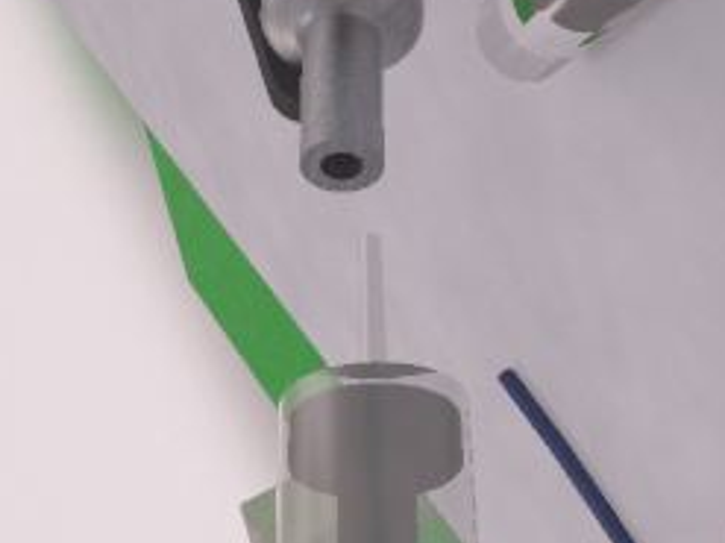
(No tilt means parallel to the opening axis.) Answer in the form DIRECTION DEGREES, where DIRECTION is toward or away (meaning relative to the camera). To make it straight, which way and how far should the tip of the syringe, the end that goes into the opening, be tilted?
away 2

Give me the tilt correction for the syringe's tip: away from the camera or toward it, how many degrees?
Away from the camera, 2°

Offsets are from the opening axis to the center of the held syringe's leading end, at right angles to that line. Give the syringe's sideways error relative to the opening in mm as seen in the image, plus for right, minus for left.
+3.8 mm

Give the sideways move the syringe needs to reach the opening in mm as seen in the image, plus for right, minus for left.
-3.8 mm
